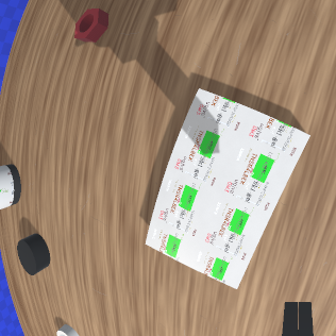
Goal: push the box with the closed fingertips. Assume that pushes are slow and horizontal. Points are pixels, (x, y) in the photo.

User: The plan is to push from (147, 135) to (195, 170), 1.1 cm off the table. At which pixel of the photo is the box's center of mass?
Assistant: (219, 191)

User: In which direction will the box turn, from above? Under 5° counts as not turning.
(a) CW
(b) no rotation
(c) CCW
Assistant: b
